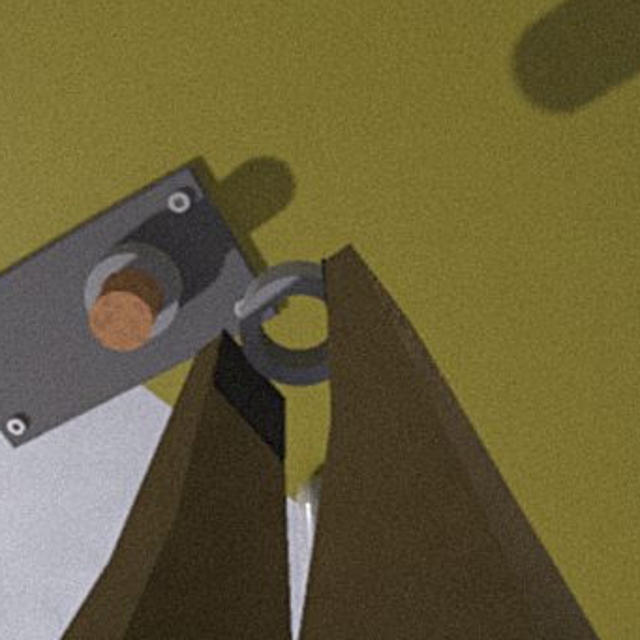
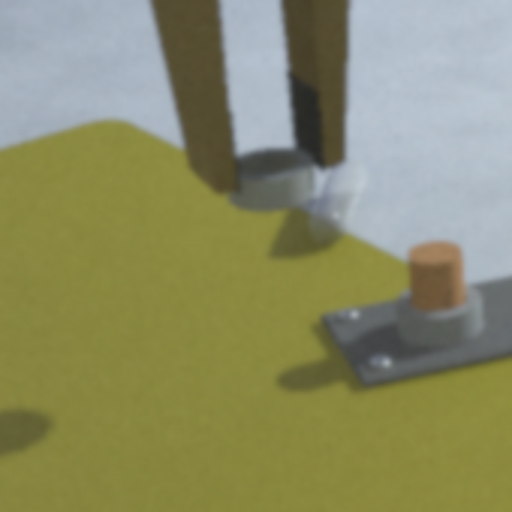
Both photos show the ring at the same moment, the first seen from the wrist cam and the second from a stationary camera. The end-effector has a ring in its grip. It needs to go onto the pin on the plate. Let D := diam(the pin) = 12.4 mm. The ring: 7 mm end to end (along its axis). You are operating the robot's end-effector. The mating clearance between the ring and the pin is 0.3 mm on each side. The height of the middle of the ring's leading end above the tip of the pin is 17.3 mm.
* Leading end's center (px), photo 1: (299, 314)
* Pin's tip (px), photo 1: (121, 321)
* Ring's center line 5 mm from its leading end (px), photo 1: (299, 326)
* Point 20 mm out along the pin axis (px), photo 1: (101, 368)
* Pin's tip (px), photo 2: (434, 252)
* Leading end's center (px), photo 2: (272, 195)
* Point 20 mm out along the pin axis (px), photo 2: (428, 169)
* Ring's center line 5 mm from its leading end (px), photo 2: (269, 174)
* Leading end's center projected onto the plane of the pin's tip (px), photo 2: (279, 266)
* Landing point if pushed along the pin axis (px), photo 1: (297, 277)

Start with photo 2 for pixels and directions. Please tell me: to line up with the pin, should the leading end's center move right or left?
Right

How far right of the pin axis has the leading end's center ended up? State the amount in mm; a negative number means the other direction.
-34.7
